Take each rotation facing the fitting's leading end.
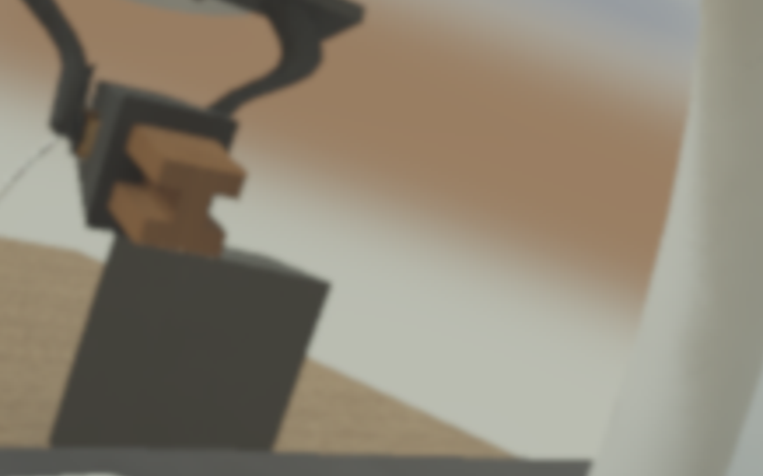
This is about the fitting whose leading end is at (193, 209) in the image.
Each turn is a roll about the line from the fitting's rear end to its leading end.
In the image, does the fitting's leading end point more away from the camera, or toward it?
Toward
